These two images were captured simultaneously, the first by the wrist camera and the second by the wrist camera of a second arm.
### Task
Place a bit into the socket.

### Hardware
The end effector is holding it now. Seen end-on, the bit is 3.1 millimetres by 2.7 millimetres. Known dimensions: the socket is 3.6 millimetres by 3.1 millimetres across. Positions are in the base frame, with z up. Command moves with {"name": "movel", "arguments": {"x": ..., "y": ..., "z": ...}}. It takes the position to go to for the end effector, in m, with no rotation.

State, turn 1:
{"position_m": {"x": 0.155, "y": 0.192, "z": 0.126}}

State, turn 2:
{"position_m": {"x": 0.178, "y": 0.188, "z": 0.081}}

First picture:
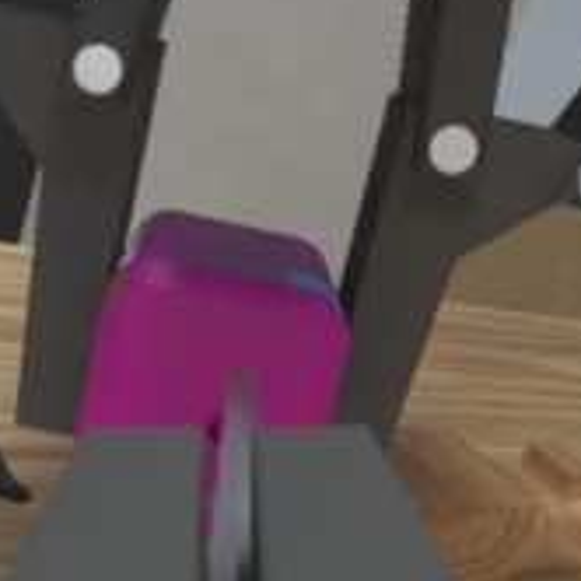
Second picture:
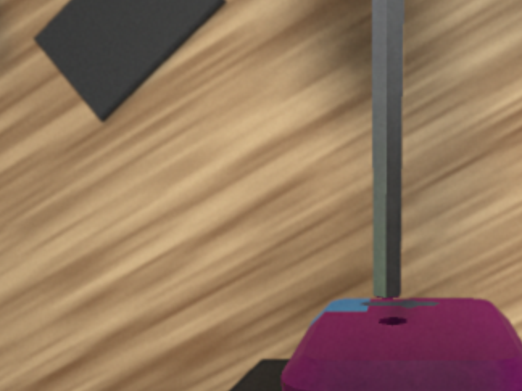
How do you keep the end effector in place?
{"name": "movel", "arguments": {"x": 0.178, "y": 0.188, "z": 0.081}}
